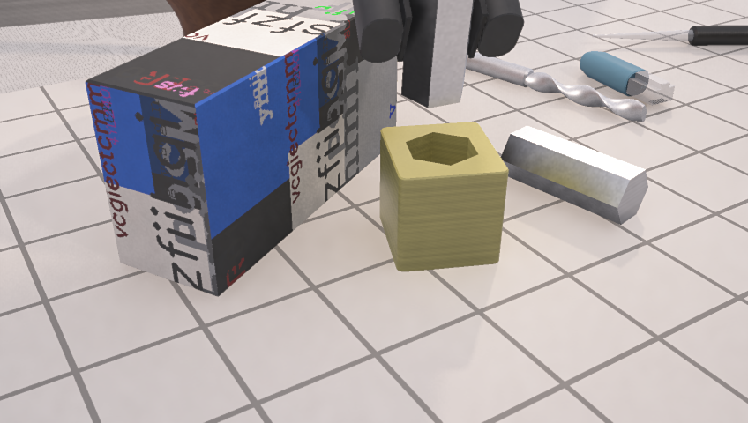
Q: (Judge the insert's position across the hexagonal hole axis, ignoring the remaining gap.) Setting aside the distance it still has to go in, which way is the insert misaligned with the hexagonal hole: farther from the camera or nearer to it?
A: Farther

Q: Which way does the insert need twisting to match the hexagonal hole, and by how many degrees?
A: Counterclockwise, 19°

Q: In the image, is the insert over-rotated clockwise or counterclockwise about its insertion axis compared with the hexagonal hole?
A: clockwise

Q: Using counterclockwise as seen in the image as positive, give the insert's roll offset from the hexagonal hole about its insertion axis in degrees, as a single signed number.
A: -19

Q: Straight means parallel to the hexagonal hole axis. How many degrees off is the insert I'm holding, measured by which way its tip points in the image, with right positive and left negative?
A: -2°

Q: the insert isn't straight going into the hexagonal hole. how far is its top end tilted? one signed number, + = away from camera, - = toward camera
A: -11°

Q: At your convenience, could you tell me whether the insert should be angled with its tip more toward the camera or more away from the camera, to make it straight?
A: Toward

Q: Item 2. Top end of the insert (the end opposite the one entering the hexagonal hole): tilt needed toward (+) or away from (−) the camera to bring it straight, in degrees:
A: -11°

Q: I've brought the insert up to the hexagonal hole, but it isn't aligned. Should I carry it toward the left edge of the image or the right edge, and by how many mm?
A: The right edge, 3 mm
